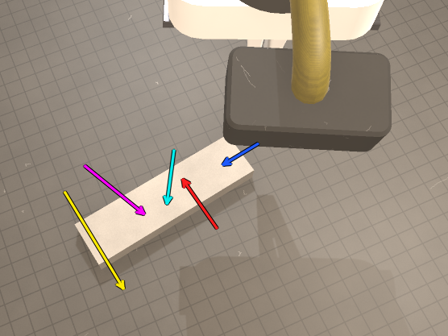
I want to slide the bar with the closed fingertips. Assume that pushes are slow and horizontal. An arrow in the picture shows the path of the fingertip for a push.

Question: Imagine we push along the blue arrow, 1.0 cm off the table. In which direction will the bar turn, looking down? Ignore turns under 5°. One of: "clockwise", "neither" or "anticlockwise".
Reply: neither
